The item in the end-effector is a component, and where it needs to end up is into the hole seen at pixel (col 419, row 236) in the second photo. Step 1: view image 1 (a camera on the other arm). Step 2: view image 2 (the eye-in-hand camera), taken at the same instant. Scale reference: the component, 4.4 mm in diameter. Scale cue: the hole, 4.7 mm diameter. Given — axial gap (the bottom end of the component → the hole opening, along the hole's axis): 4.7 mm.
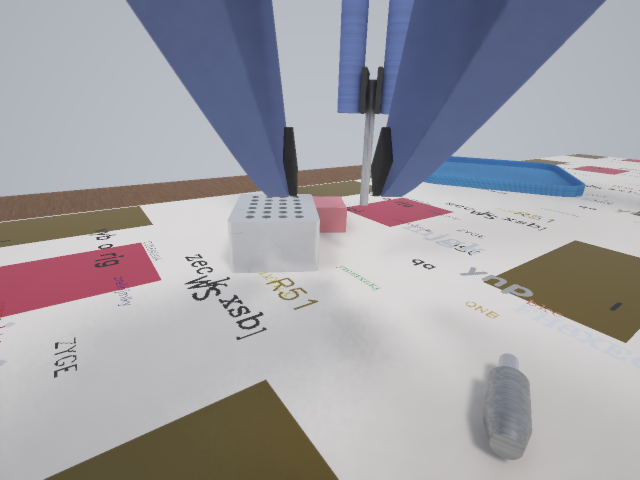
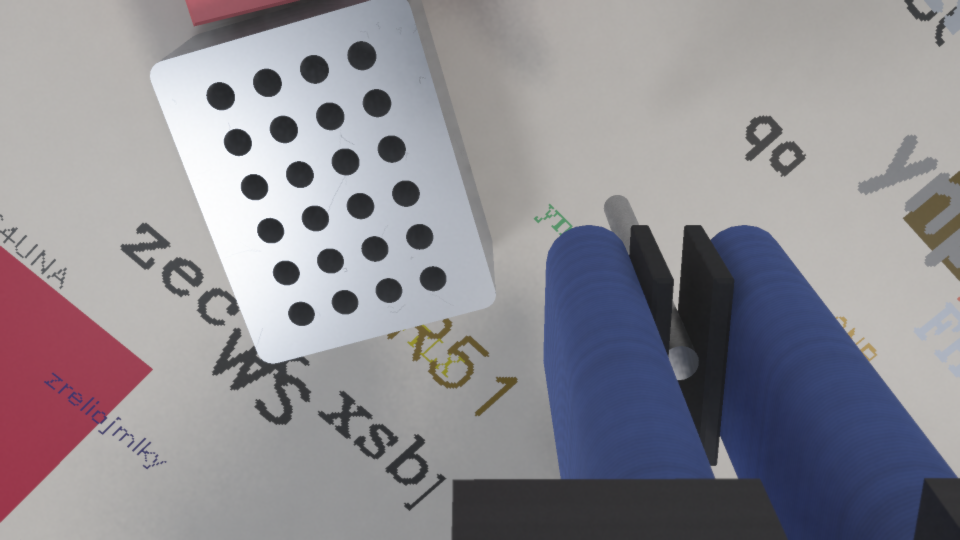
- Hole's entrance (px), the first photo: (298, 212)
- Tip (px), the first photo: (363, 204)
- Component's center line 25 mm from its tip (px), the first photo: (367, 155)
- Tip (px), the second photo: (616, 207)
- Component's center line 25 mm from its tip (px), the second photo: (638, 260)
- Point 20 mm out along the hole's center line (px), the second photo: (414, 280)
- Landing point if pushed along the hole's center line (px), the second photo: (613, 199)
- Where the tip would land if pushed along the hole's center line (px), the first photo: (363, 213)
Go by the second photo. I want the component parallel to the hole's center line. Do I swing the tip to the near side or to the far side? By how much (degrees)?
0°
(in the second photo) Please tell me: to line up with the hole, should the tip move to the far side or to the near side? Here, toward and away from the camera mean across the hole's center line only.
Far side
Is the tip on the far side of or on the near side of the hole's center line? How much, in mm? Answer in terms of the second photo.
2 mm to the near side
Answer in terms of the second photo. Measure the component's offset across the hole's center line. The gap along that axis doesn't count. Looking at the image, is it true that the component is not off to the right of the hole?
No
